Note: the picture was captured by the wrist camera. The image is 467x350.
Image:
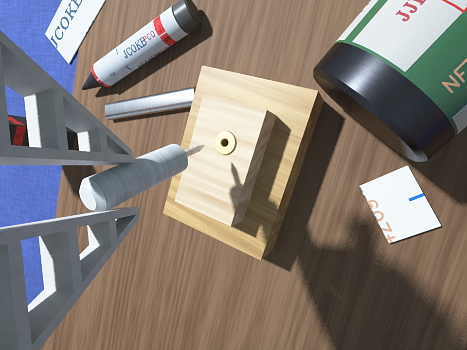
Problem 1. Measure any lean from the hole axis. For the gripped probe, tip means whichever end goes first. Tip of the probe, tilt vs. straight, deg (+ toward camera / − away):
6.6°

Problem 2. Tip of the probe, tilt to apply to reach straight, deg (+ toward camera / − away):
-6.6°

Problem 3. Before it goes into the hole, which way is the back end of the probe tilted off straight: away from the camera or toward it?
The back end is tilted 6.6° away from the camera.

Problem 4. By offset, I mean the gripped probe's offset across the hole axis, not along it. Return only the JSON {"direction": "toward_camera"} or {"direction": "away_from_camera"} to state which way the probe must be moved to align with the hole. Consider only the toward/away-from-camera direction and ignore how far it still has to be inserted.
{"direction": "toward_camera"}

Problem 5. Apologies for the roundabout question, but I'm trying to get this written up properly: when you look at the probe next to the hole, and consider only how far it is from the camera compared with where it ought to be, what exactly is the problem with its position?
It's too far from the camera

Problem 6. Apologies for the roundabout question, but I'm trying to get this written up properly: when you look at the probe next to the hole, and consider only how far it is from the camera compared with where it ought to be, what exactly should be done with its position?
Move it closer to the camera

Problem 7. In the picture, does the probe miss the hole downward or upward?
It misses downward in the picture.

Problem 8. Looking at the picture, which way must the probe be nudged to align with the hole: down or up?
Up

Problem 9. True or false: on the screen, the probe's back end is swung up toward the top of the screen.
False
